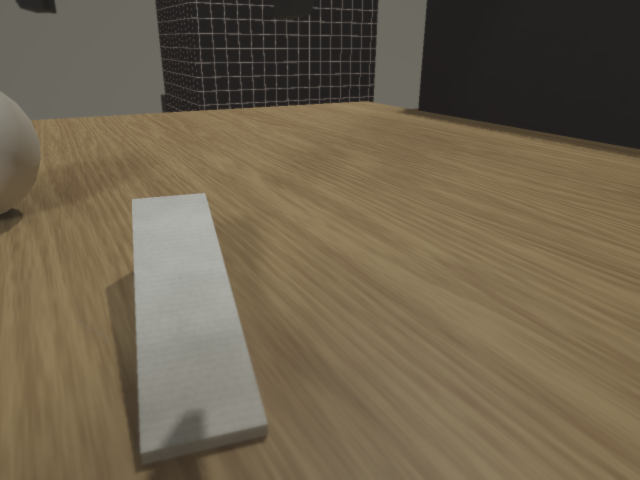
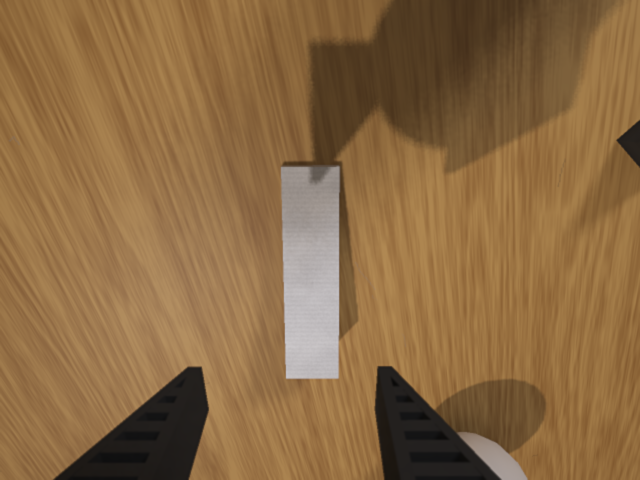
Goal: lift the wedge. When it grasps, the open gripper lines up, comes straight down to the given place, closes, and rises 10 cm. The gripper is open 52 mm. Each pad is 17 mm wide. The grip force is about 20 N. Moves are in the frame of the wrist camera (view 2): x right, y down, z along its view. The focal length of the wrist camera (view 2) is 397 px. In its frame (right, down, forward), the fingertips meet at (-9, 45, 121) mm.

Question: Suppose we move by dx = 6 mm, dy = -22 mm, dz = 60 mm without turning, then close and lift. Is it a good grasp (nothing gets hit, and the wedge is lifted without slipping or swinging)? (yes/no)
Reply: no

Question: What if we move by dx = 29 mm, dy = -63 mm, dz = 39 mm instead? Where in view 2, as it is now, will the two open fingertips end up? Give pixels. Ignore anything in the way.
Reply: (304, 195) and (433, 194)

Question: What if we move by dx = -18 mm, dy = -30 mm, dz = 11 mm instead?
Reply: (160, 285) and (316, 285)

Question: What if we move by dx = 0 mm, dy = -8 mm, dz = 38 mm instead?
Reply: (232, 333) and (362, 332)

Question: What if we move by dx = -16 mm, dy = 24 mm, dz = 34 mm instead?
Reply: (190, 416) and (323, 416)

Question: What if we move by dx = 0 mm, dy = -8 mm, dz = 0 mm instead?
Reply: (205, 362) and (375, 362)

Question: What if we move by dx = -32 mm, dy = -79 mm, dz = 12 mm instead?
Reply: (121, 140) and (276, 139)

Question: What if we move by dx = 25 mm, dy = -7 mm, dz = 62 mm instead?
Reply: (297, 323) and (410, 322)

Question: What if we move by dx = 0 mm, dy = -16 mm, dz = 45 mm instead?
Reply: (236, 311) and (360, 310)
